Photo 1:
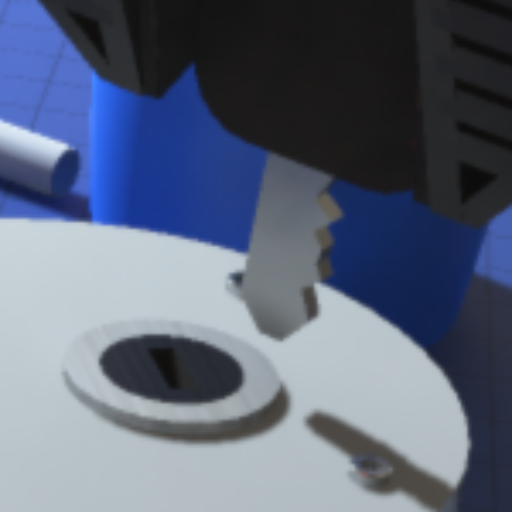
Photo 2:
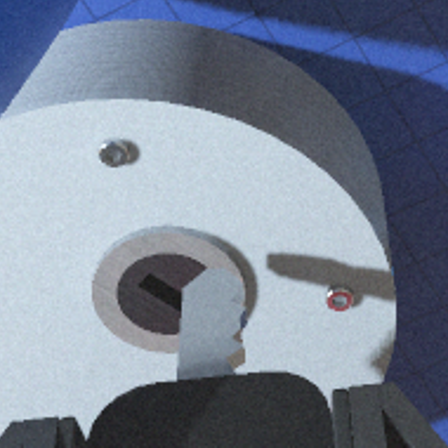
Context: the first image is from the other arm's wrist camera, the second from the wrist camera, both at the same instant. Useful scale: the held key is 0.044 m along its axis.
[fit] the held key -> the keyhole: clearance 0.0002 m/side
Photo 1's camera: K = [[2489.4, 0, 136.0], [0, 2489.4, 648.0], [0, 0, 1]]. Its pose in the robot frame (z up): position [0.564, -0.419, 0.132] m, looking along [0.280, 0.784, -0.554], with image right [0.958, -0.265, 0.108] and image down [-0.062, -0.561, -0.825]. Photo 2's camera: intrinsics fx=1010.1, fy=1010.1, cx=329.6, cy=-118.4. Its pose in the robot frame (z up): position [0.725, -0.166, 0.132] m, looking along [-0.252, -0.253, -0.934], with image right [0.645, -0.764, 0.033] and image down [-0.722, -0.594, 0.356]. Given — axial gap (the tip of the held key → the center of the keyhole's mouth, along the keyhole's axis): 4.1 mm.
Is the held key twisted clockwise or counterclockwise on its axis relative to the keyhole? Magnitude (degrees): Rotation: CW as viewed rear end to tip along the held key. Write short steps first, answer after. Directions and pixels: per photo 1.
Across its tip, its midline runs from (265, 328) to (287, 337)
Matched to the keyhole, that would run from (272, 326) to (280, 339)
So it's rolled about 43° counterclockwise
=> Counterclockwise, 43 degrees

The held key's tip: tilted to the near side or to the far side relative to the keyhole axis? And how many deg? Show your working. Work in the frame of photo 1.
If it were straight, the held key would be seen about 64° from end-on
It's seen about 63° from end-on
Its rear end leans 64 - 63 = 1° to the near side, so its tip points to the far side
=> Far side, 1 degree

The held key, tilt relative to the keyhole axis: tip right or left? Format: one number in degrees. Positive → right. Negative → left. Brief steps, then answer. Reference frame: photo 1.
Tip at (276, 333)
30 mm back along its center line: (339, 36)
If it were straight, that would be at (323, 32)
The difference has a component of 16.7 px right
At about 11.21 px/mm, that's 16.7 / 11.21 = 1.5 mm
Its rear end leans asin(1.5 / 30) = 3° that way, so its tip points left
=> -3

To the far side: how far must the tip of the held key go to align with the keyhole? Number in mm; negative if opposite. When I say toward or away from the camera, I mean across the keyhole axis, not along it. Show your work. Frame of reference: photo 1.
Photo 1: tip at (276, 333), keyhole at (172, 368)
Photo 2: tip at (216, 276), keyhole at (168, 294)
Let g be the gap along the axis, d the offset away from photo 1's camera, and s the offset to the right in photo 1
s ≈ 9.4 mm
In photo 1 it looks 4.7 mm out along the axis: 0.89 g + 0.46 d - 0.01 s = 4.7
In photo 2 it looks -2.9 mm out along the axis: 0.69 g - 0.56 d - 0.46 s = -2.9
Solving: g = 4.1 mm, d = 2.5 mm
=> -2.5

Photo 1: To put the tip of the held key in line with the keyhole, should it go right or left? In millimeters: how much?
Left, 9.4 mm
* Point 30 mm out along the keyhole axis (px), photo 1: (211, 71)
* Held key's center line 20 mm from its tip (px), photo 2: (212, 402)
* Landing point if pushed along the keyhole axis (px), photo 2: (218, 254)
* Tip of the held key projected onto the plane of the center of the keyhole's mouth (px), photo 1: (270, 371)

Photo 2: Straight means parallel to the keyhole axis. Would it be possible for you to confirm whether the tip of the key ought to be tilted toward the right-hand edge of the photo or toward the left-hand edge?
It ought to be tilted toward the right-hand edge.
